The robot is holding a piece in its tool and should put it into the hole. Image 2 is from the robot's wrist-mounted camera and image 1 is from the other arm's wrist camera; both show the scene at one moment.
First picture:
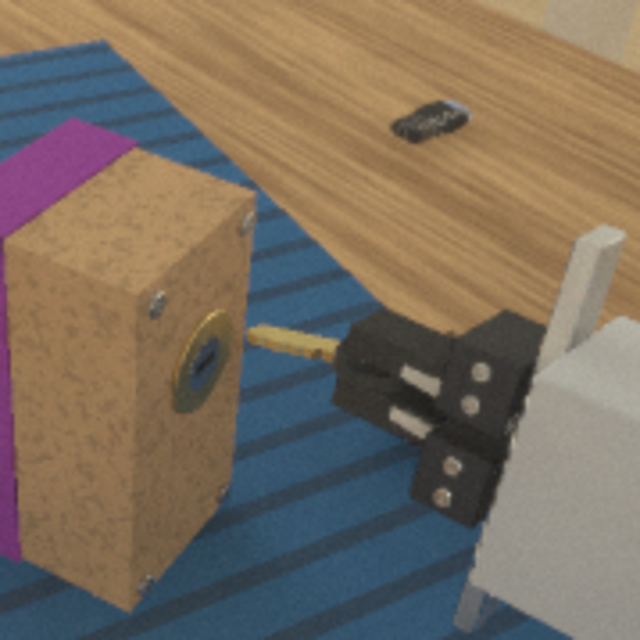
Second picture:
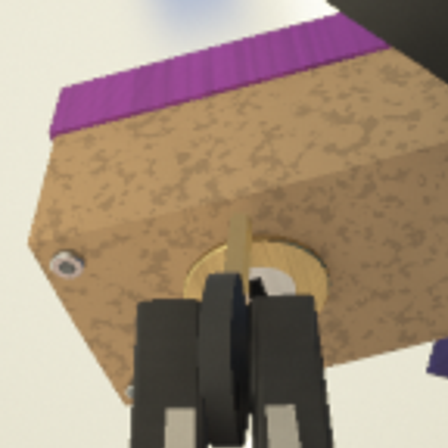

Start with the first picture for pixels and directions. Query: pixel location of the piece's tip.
[248, 333]
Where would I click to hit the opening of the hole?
[204, 363]
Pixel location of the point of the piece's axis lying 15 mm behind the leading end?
[307, 346]
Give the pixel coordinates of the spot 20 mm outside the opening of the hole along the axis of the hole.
[280, 395]
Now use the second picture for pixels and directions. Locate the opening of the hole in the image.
[257, 294]
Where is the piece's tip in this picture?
[243, 224]
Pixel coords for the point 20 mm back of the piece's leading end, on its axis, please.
[234, 299]
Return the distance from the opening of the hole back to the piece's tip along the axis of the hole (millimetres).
1.6
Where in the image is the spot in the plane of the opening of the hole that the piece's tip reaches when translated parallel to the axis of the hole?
[242, 217]
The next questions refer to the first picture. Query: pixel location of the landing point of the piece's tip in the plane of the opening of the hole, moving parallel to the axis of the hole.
[242, 331]
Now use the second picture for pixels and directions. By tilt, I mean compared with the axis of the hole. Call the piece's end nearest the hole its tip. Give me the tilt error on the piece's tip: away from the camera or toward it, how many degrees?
Away from the camera, 10°
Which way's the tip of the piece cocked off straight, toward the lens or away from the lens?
Away
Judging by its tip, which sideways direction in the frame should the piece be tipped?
Left
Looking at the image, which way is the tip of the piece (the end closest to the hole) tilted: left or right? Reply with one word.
right
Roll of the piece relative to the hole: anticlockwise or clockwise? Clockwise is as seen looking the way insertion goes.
Clockwise
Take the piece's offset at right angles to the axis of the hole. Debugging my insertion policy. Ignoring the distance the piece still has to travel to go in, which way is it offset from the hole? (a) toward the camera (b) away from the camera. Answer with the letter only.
a
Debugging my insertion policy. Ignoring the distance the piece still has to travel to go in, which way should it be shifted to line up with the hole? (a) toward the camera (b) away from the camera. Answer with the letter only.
b
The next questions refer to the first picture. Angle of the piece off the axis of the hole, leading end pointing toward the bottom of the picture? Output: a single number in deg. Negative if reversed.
10
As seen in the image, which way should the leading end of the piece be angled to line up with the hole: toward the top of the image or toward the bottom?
top
